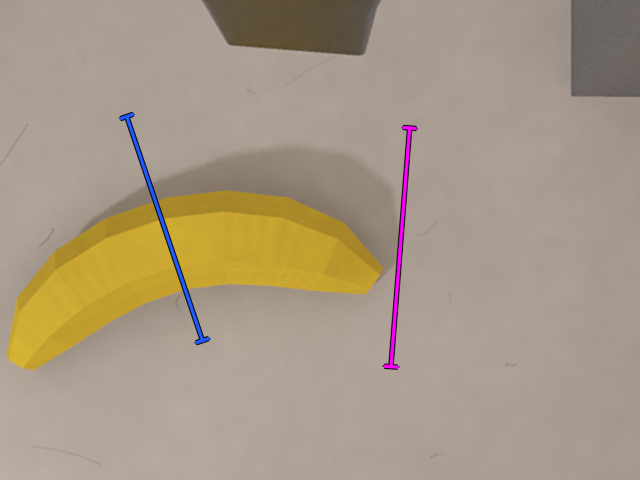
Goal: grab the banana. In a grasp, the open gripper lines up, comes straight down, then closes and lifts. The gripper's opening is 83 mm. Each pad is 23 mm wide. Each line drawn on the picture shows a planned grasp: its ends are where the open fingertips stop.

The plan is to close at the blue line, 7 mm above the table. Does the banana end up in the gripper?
Yes
